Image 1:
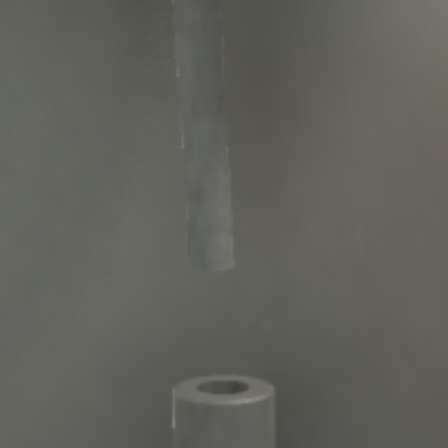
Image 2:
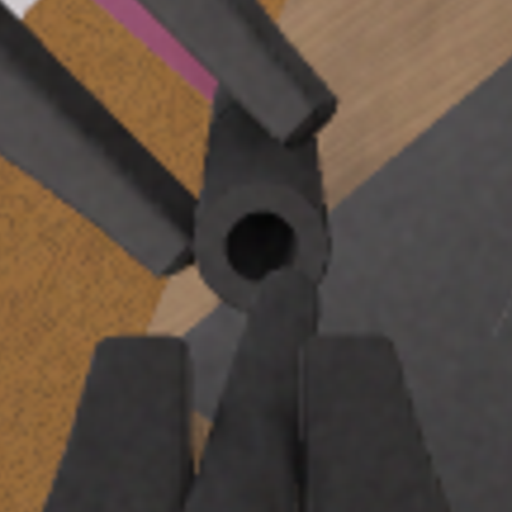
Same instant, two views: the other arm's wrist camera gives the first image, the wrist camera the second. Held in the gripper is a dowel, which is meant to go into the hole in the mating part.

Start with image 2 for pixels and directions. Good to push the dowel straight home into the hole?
Not yet. Tilt the dowel's back end 3.6° right and 7.1° farther from the camera, pivoting on its leading end. Move the dowel 2.2 mm left. Then guide it straight in.
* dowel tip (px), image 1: [211, 266]
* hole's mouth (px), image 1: [223, 387]
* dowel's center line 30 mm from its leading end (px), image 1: [198, 39]
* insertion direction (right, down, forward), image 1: [0.01, 1.00, 0.08]
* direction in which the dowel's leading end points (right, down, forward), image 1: [0.05, 0.98, 0.21]
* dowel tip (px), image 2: [287, 302]
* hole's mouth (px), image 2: [261, 247]
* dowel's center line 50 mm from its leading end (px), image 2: [244, 488]
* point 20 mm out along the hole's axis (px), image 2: [262, 317]
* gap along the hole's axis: 16.3 mm
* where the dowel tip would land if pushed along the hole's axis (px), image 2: [284, 246]
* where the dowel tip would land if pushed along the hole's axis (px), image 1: [212, 384]
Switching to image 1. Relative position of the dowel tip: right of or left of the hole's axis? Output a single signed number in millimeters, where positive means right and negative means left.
-1.5
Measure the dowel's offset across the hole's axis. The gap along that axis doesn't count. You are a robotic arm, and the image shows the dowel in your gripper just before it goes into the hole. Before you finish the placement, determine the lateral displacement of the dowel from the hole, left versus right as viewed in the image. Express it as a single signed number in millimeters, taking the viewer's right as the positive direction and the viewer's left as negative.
-1.5 mm
